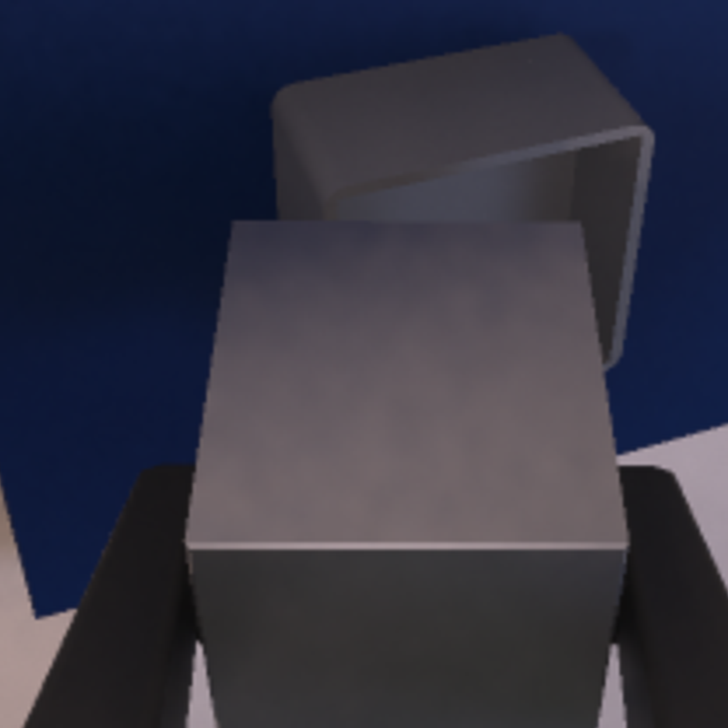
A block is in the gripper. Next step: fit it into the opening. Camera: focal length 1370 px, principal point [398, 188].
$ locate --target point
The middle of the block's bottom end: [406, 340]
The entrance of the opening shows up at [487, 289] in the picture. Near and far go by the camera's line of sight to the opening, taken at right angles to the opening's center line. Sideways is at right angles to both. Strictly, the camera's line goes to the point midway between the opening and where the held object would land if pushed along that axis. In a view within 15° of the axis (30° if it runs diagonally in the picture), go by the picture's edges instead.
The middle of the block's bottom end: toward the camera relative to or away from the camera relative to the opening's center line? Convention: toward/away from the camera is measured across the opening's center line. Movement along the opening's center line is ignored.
toward

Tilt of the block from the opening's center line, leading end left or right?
right

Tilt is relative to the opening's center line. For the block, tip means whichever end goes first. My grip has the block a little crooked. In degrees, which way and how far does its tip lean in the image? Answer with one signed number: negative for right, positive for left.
-19°
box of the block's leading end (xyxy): [237, 221, 576, 444]
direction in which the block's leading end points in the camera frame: [0.00, -0.63, 0.77]
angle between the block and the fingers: 0 deg
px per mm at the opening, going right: 8.2
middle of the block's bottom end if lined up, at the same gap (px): [514, 334]
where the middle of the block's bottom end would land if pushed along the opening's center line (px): [382, 293]
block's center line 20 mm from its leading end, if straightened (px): [473, 470]
